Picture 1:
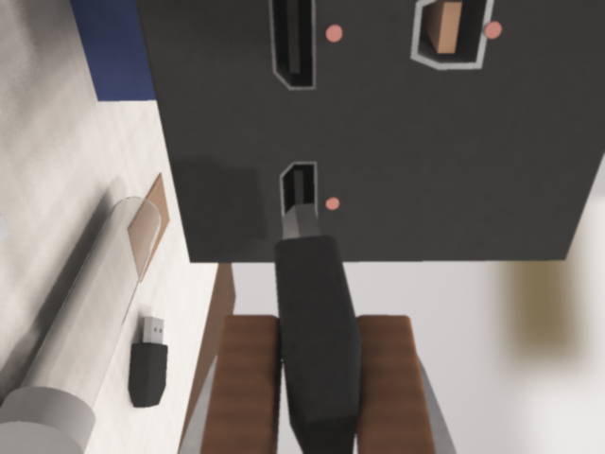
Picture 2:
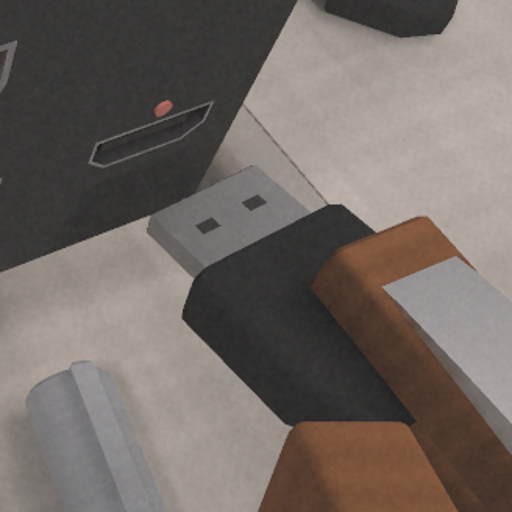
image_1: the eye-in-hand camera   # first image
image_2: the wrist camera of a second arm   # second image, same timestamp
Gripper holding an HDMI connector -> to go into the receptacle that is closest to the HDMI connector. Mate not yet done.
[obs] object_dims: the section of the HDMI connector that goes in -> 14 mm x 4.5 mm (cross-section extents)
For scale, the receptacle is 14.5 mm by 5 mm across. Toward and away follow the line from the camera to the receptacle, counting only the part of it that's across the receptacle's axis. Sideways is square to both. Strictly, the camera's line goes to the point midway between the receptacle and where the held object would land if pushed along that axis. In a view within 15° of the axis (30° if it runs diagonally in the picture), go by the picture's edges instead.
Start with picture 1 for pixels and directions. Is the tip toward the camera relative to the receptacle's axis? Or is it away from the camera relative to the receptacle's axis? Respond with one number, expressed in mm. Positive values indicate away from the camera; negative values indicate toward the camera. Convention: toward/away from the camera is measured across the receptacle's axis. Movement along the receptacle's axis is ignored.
-0.1
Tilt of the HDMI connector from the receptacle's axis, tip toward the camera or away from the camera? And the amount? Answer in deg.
Toward, 5°
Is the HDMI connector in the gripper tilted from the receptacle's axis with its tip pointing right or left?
Left
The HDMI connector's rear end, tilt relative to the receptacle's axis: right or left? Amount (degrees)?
Right, 8°
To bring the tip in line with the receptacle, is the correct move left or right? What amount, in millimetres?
Left, 0.1 mm
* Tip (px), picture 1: (298, 240)
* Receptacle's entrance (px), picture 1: (299, 203)
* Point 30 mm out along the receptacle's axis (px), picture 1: (293, 353)
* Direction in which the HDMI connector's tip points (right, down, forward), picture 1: [-0.12, -0.68, 0.73]
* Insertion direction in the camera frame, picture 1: [0.02, -0.61, 0.79]
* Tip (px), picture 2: (197, 202)
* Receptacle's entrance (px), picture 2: (148, 137)
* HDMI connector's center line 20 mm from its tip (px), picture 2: (341, 334)
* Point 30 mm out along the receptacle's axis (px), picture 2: (319, 360)
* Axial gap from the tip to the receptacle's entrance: 9.6 mm
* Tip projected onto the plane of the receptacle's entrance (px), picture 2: (147, 137)
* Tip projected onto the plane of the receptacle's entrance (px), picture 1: (299, 202)
